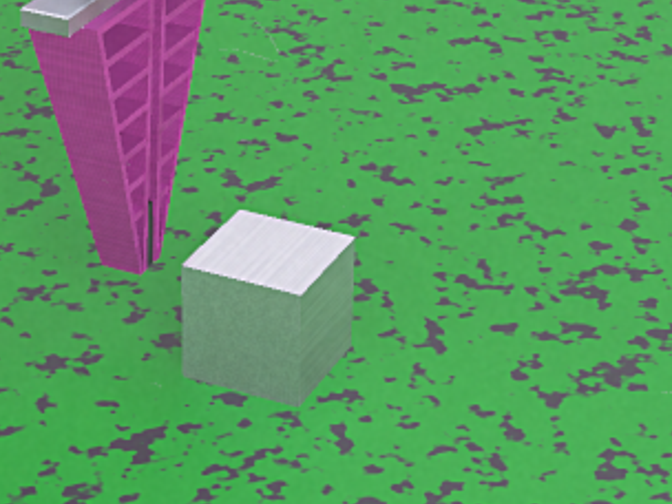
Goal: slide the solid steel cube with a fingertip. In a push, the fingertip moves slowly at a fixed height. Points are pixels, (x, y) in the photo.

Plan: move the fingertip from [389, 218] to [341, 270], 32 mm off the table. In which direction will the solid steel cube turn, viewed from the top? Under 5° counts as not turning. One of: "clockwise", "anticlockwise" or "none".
clockwise
